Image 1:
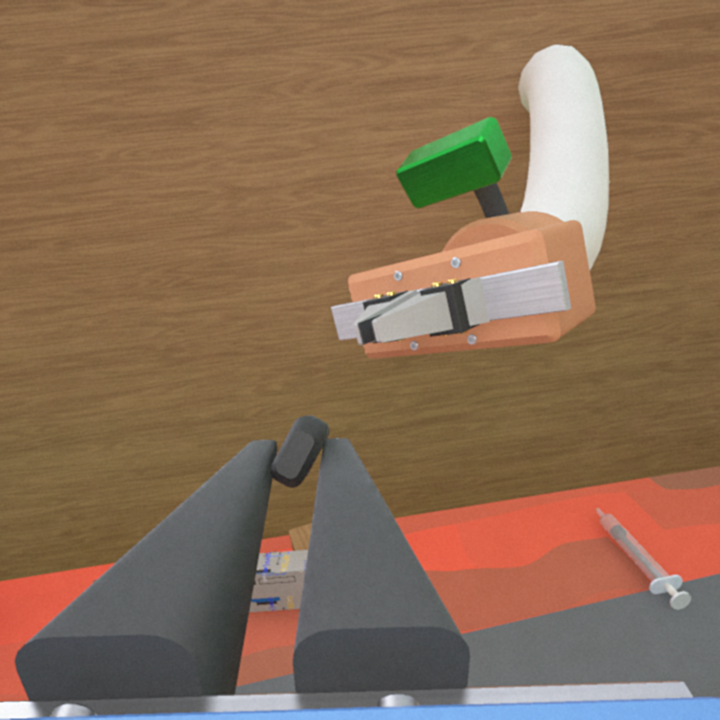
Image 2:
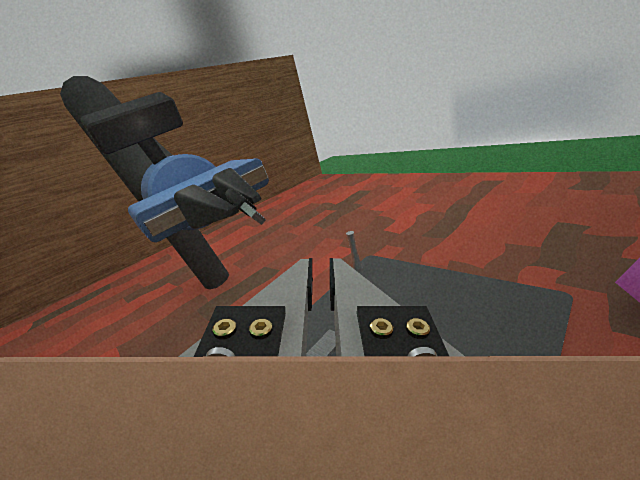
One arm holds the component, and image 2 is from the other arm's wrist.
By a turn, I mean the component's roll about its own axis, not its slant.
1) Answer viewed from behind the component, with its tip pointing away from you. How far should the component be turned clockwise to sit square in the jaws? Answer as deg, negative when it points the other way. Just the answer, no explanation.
-29
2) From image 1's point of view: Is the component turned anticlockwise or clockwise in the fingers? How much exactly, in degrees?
Clockwise, 29 deg
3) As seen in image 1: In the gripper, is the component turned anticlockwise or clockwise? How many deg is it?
Clockwise, 29 deg
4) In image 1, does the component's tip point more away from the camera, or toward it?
Away
